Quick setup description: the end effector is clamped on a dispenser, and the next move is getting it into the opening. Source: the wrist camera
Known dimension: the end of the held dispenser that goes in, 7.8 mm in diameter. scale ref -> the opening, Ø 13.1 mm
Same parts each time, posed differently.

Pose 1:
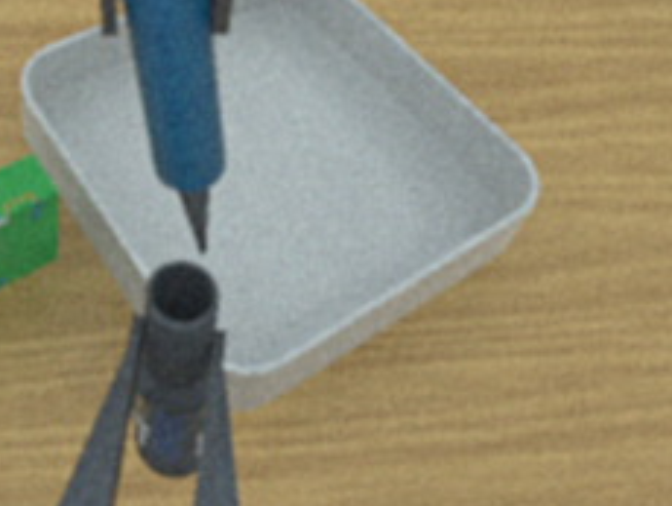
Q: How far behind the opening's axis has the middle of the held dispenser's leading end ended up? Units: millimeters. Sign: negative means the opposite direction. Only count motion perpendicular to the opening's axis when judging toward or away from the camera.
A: 3.2

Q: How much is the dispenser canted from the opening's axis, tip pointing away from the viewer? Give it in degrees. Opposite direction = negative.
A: -1
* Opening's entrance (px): (182, 293)

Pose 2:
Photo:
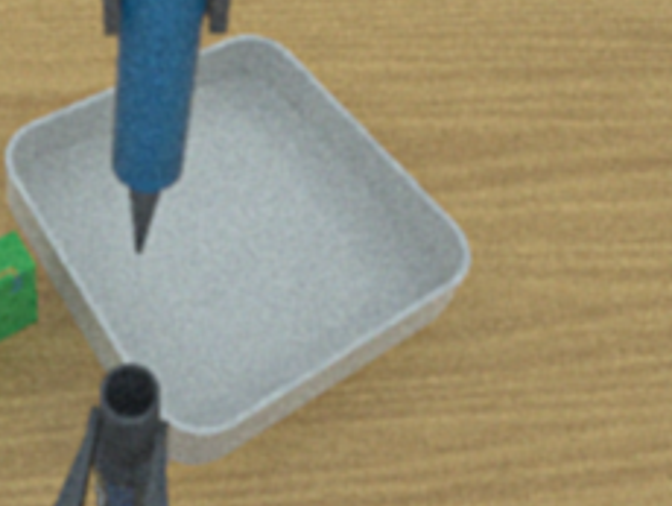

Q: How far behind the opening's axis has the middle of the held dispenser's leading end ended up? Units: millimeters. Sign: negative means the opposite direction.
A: -0.2

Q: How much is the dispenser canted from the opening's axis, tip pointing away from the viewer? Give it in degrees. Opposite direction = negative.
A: -2
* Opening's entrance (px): (130, 392)

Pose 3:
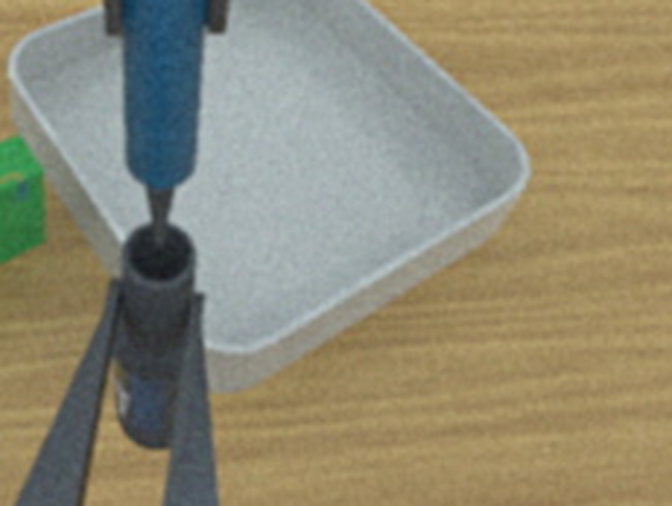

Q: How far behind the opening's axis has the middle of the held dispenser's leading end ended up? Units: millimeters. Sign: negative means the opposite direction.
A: 0.0

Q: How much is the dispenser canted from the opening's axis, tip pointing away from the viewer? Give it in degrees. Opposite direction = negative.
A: 0
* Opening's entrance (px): (159, 253)

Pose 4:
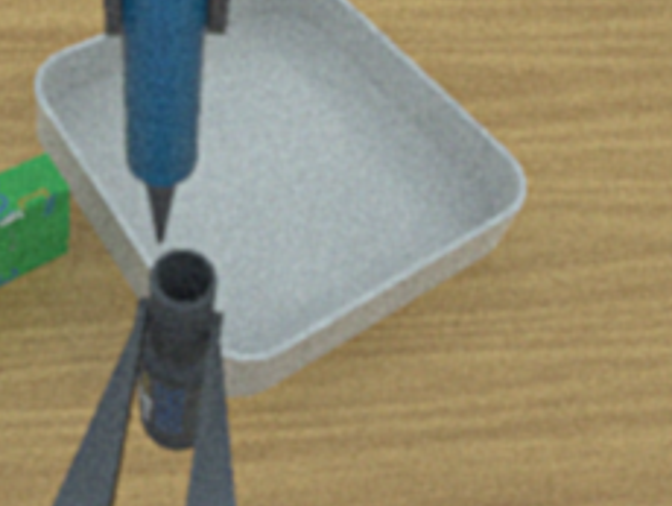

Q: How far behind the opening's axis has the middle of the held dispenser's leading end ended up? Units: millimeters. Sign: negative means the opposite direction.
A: -8.1

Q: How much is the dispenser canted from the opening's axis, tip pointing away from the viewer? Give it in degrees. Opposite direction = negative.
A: 0
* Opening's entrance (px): (183, 277)

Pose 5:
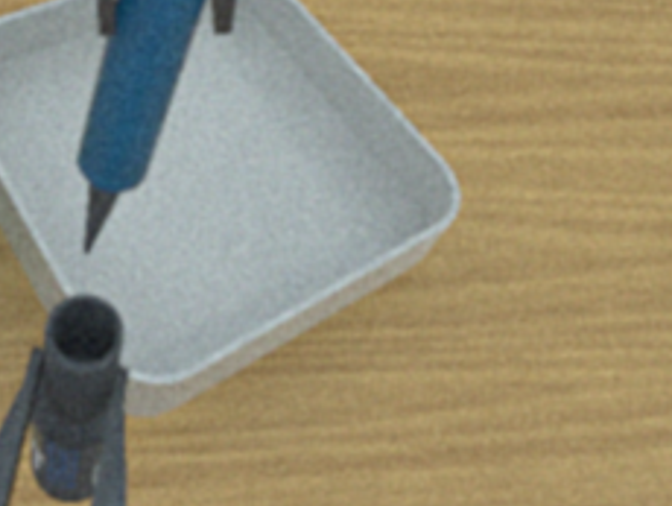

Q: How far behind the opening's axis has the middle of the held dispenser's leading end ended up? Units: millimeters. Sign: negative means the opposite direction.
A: 13.7

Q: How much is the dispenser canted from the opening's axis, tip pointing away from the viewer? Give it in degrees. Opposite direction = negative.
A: -6
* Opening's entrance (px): (84, 330)

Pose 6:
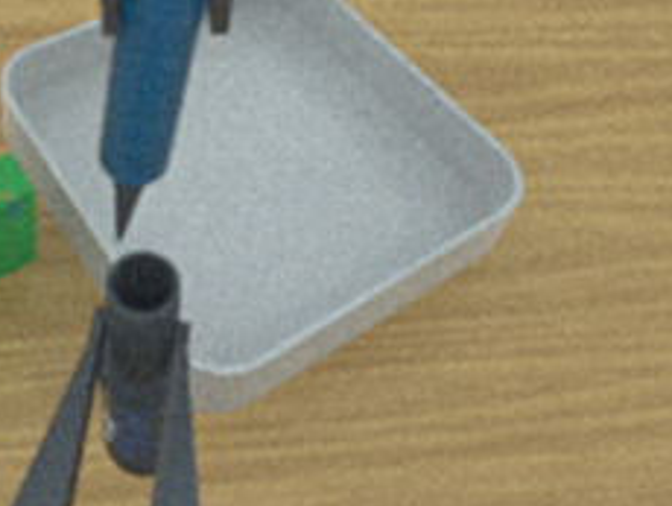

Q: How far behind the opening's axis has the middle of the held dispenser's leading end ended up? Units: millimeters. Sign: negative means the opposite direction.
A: 5.9

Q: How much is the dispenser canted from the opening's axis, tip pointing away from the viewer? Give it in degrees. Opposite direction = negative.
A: 1
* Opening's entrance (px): (143, 283)

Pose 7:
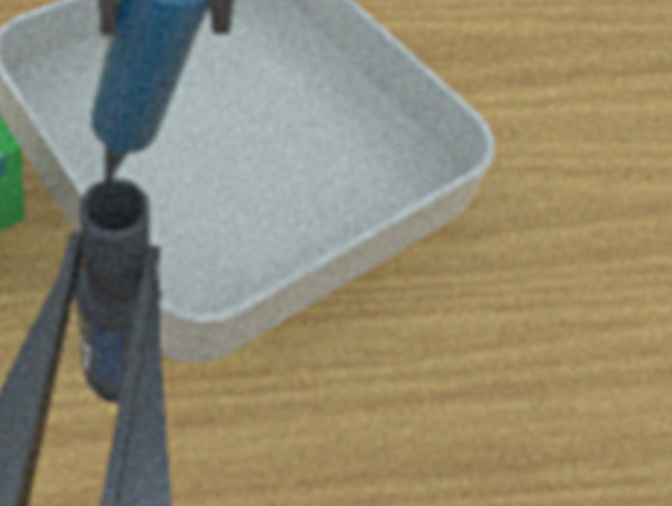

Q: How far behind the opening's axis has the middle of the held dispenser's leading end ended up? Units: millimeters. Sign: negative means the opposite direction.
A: 1.0

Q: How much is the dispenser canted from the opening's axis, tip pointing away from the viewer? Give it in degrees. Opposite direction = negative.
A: 14
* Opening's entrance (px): (114, 206)
